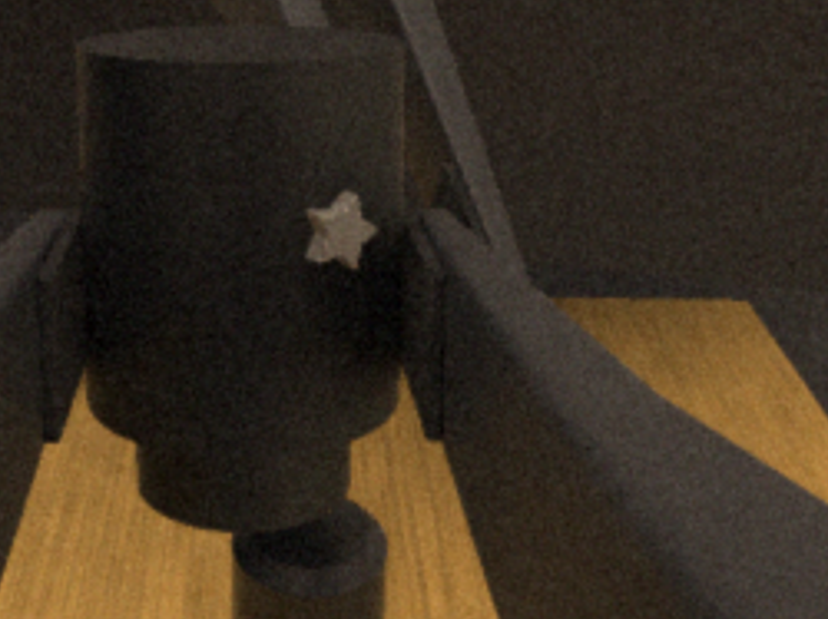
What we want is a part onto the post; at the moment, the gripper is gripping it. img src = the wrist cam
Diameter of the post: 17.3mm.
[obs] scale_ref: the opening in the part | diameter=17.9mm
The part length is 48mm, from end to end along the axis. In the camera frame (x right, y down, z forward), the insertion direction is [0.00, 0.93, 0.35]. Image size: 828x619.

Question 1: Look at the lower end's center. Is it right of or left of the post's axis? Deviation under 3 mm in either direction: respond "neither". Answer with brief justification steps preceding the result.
Lower end at [243, 481], post at [309, 526]
Gap along the axis ≈ 5.6 mm
Pushed straight on, it lands at [243, 522]
Its miss has a component of 65.8 px left
Scale that way ≈ 9.08 px/mm
Offset = 65.8 / 9.08 = 7.2 mm
Answer: Left
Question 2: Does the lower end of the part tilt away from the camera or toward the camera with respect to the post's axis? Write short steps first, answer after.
Lower end at [243, 481]
30 mm back along its center line: [242, 213]
If it were straight, that would be at [242, 232]
The difference has a component of 24.6 px away from the camera
At about 4.29 px/mm, that's 24.6 / 4.29 = 5.7 mm
Its rear end leans asin(5.7 / 30) = 11° that way, so its lower end points toward the camera
Answer: Toward
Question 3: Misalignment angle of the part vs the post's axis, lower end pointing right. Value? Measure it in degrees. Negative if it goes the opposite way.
+1
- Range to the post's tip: 14.3 cm
